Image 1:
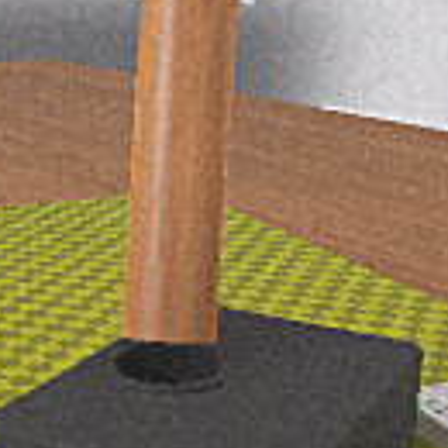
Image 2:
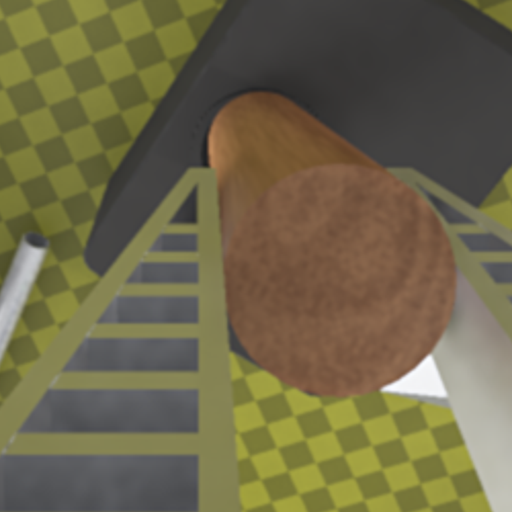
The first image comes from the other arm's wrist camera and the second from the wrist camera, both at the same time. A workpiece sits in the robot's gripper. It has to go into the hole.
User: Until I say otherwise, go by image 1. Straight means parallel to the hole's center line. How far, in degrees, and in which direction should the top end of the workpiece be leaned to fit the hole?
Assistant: 2° to the left
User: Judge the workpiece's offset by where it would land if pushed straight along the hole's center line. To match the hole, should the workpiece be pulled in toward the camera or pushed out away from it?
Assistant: Pulled in
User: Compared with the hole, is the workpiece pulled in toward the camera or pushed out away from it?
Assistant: Pushed out
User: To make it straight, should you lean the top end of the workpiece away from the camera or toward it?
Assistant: toward
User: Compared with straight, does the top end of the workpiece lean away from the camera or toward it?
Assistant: away
